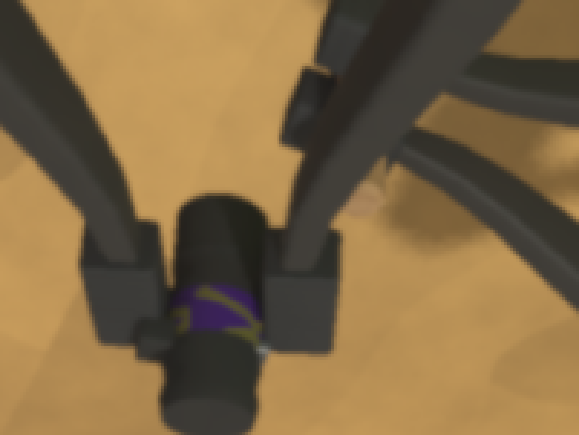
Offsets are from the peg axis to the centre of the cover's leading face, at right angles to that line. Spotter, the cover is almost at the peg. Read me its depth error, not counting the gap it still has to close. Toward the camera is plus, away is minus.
-5 mm
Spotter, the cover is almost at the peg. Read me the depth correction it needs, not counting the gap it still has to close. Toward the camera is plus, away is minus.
+5 mm
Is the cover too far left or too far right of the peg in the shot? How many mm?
Left, 19 mm
